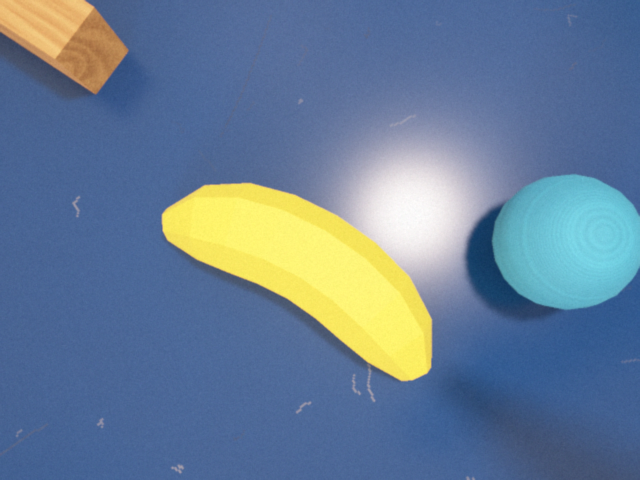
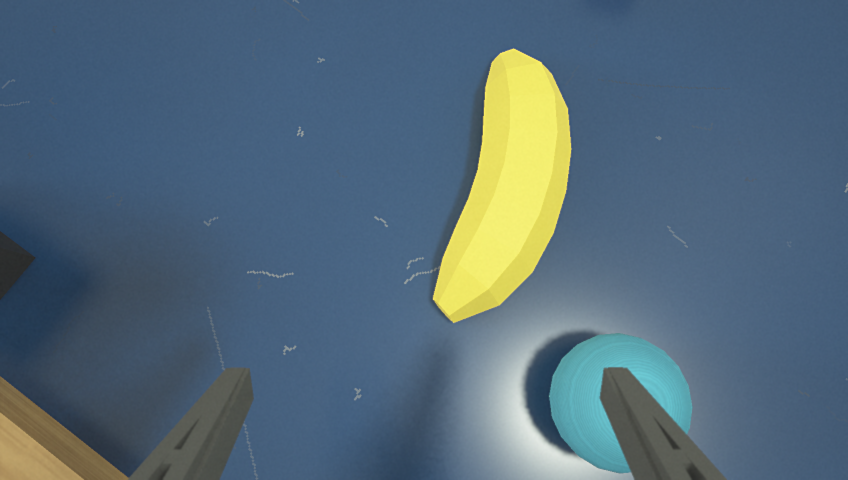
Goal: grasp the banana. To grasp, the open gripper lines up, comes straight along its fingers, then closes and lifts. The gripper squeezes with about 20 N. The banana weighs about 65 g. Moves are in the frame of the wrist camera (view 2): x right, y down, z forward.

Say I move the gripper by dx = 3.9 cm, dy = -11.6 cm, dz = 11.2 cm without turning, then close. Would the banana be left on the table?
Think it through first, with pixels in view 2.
Open fingertips: [431, 24] and [614, 24]
Their height above the table: 2.2 cm
Way in: clear.
Between the pads: nothing. They close 0.8 cm to the side of it.
Answer: Yes
